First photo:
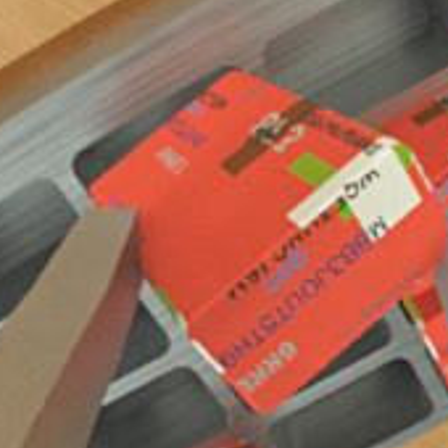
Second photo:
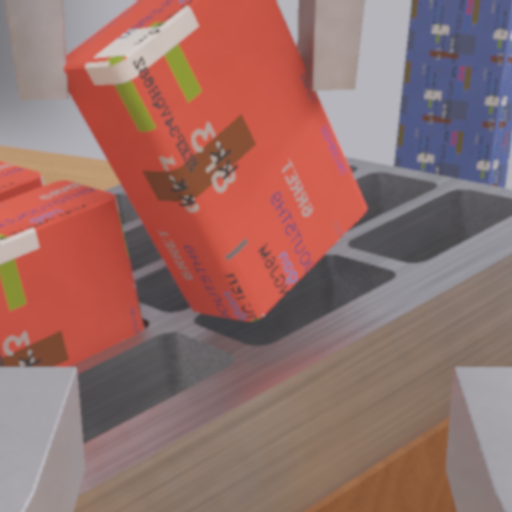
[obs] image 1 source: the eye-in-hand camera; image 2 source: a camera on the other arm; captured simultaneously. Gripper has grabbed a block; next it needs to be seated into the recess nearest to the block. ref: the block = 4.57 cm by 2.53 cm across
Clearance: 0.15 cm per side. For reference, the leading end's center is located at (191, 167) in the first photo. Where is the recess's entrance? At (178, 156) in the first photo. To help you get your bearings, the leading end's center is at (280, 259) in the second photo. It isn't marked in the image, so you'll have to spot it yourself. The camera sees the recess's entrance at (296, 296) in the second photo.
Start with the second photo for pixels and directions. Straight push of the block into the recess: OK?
No. Tilt the block's tail end 16° right and 6° away from the camera, pivoting on its leading end. Roll it 4° clockwise, as seen from its tail end. Shift the block 2.4 mm right and 1.8 mm away from the camera. Then guide it straight in.

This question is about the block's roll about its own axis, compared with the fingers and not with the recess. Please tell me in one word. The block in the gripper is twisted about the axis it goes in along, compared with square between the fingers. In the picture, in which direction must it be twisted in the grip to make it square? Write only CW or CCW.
CW

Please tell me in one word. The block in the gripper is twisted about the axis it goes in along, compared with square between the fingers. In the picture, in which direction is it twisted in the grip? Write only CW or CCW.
CCW
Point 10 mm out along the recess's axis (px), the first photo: (179, 171)
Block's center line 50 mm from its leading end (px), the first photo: (286, 245)
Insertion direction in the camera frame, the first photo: [-0.17, -0.42, 0.89]
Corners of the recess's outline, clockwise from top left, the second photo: (185, 320), (326, 251), (404, 273), (260, 350)
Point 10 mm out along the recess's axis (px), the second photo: (290, 260)
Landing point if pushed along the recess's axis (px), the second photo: (286, 301)
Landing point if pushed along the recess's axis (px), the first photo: (189, 150)
